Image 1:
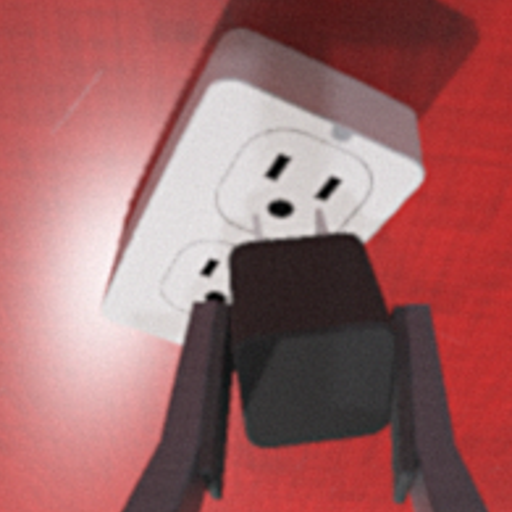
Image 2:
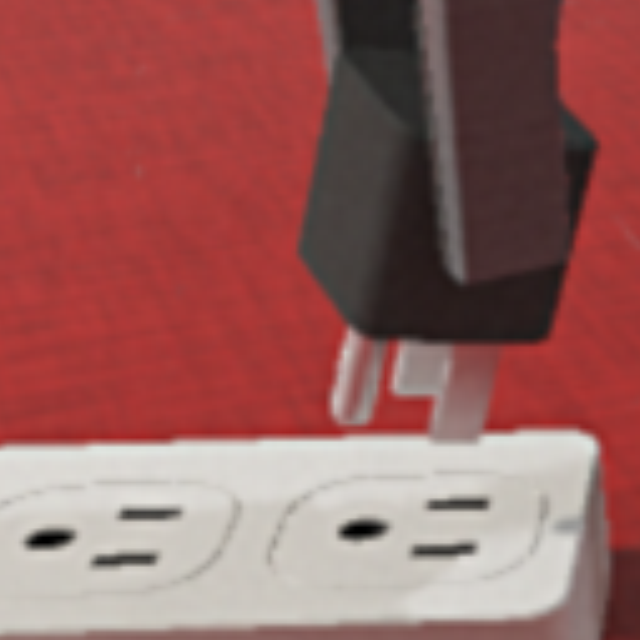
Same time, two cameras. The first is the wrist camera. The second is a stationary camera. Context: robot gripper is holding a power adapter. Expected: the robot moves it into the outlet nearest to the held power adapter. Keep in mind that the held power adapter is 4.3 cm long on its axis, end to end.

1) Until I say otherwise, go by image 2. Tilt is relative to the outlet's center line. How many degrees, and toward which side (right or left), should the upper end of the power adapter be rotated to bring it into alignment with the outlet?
17° to the left
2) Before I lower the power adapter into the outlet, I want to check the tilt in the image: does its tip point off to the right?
No
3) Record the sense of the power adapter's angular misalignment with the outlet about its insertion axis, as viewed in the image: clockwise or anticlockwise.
anticlockwise
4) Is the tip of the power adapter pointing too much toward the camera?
No
